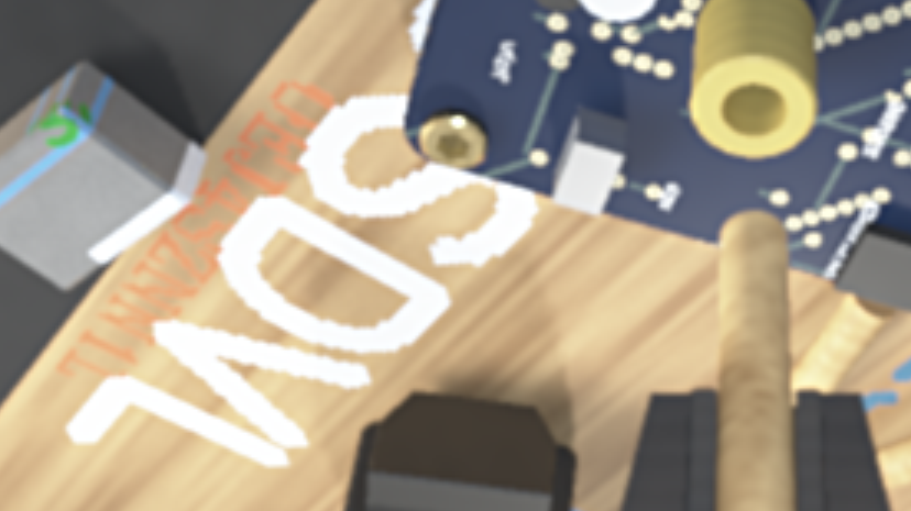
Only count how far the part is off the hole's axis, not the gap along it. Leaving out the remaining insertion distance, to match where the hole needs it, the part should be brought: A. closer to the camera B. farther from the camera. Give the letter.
A
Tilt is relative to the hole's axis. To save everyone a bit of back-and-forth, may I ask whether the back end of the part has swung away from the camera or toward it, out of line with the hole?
Toward
